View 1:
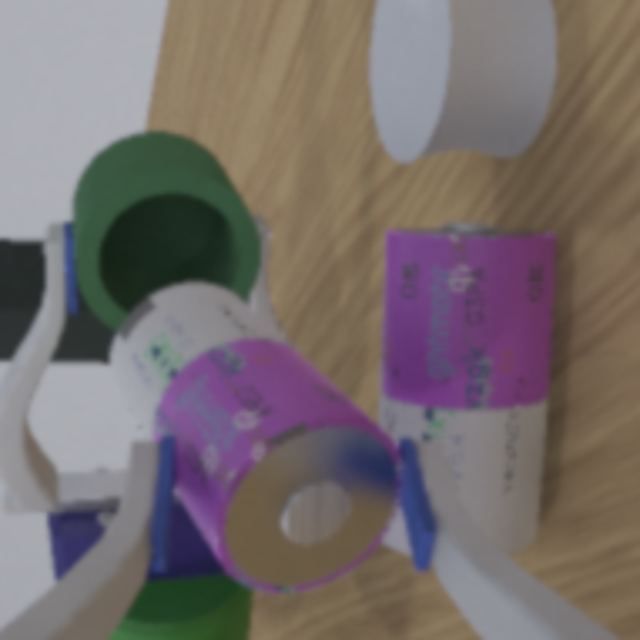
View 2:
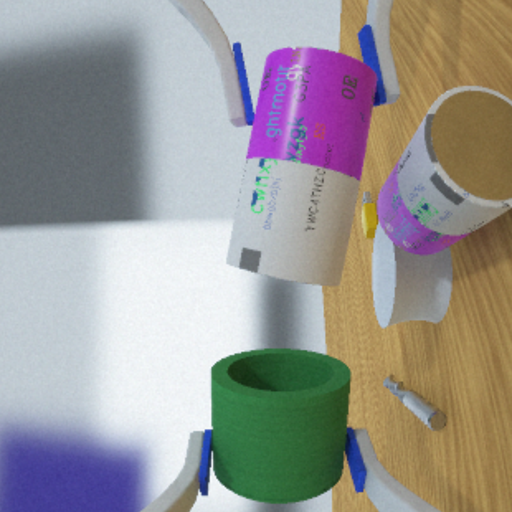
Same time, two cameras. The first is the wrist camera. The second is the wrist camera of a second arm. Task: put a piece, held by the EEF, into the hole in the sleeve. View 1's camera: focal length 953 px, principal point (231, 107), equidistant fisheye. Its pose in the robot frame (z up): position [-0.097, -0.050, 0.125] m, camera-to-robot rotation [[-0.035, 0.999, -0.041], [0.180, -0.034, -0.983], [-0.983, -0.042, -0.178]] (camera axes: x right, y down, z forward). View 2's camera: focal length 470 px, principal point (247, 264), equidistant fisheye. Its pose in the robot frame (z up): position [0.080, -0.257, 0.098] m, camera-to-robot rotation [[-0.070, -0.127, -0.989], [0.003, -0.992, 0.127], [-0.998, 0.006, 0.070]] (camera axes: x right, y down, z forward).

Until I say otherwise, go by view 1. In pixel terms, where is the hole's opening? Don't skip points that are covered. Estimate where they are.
(169, 260)

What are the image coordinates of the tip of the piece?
(186, 356)

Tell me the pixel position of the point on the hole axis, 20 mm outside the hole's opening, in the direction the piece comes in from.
(180, 295)

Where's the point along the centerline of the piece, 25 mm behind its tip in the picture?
(229, 409)

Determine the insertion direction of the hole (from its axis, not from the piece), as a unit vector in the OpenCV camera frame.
[-0.18, -0.23, 0.96]

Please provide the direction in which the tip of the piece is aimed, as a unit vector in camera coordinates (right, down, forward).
[-0.36, -0.17, 0.92]

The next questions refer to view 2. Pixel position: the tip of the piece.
(282, 274)

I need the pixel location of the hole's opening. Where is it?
(280, 370)

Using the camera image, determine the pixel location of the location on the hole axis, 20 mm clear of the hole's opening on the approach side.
(281, 309)

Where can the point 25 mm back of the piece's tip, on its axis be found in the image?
(299, 187)

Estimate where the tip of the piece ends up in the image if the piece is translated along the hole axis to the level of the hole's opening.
(280, 380)

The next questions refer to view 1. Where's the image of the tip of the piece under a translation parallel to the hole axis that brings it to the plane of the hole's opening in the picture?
(167, 292)

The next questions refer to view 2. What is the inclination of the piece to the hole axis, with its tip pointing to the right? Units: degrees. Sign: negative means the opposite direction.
-10.7

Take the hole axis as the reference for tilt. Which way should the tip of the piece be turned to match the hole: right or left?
Right

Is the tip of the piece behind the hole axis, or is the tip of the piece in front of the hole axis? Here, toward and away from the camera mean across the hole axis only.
in front

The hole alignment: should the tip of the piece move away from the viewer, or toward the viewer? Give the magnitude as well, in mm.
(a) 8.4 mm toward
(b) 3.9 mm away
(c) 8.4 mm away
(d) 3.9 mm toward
c

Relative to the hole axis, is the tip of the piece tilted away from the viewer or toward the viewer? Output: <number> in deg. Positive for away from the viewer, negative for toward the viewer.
-4.0

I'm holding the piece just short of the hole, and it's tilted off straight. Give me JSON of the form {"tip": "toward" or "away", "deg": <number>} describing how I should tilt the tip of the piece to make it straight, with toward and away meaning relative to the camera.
{"tip": "away", "deg": 4.0}
